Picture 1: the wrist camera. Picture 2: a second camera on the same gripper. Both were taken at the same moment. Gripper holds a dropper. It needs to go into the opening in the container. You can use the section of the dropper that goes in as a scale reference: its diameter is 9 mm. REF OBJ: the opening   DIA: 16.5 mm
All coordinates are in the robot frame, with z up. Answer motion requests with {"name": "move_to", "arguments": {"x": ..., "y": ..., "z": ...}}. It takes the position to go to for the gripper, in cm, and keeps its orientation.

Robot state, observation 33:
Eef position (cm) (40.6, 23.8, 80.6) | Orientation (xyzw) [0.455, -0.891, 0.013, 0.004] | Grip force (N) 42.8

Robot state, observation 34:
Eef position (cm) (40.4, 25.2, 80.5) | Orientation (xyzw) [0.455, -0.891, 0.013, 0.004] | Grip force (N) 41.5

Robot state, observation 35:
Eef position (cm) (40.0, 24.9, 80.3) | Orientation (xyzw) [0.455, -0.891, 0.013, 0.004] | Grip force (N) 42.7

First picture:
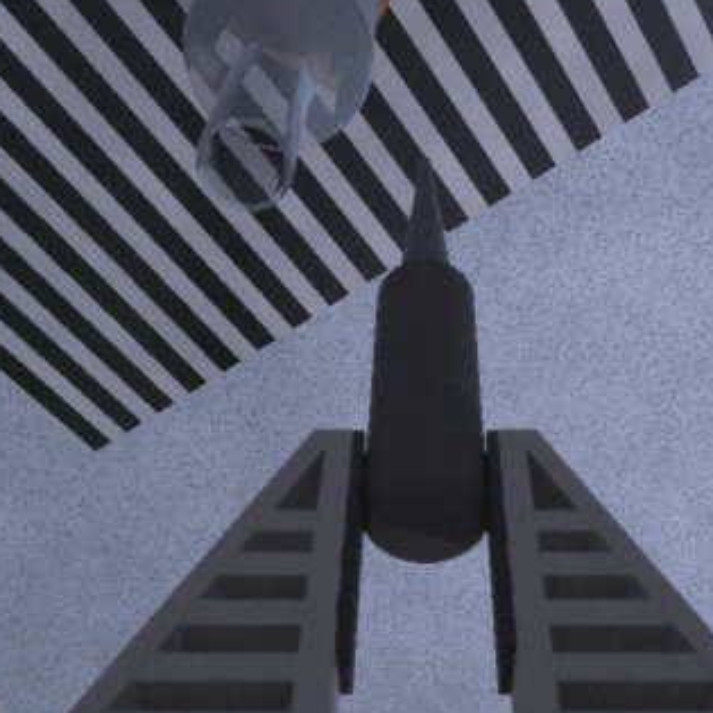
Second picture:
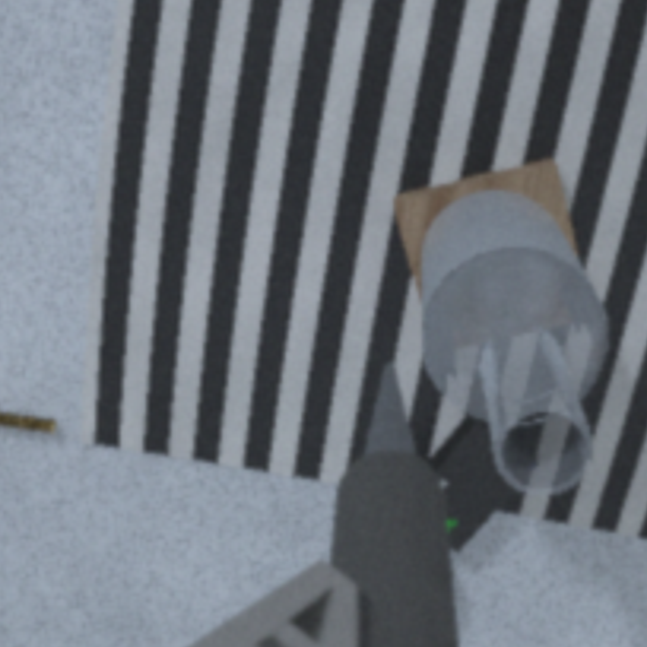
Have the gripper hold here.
{"name": "move_to", "arguments": {"x": 40.0, "y": 24.9, "z": 80.3}}
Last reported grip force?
42.7 N
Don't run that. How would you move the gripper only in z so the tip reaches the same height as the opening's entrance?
{"name": "move_to", "arguments": {"x": 40.0, "y": 24.9, "z": 79.1}}
